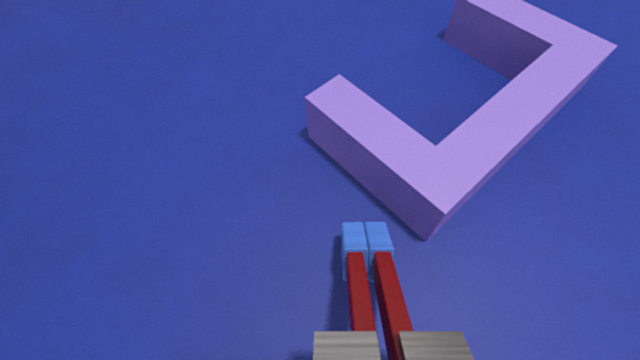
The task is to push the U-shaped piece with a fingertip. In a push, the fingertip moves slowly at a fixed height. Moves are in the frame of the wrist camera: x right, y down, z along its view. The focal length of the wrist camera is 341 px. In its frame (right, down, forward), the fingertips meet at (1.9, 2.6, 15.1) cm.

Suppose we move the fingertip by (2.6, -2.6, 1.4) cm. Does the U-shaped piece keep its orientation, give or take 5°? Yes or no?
Yes

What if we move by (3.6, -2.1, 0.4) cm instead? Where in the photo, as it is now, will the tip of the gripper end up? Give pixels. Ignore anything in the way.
(441, 190)

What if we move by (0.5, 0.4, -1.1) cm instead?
(378, 252)
